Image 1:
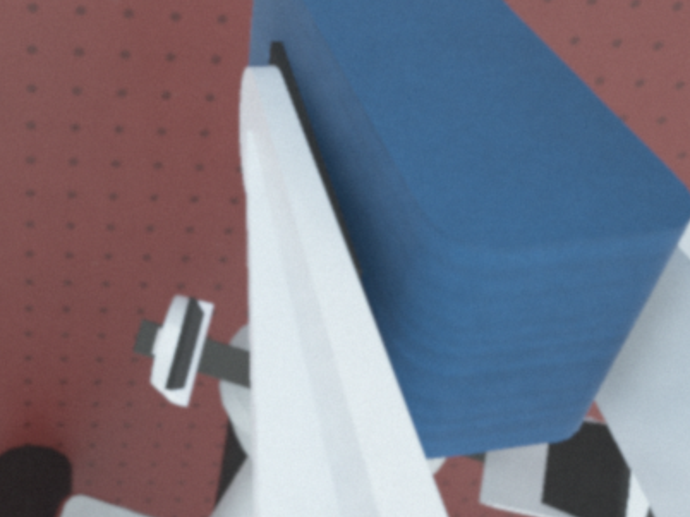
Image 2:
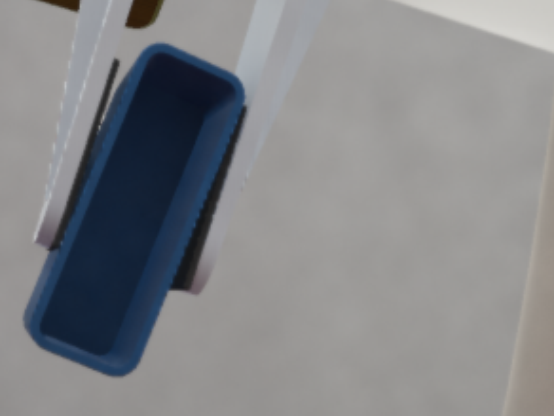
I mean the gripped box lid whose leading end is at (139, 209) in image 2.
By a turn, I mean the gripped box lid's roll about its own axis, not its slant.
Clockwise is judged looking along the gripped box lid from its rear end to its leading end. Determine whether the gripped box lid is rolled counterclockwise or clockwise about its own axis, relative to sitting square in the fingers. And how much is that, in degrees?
4.5° counterclockwise
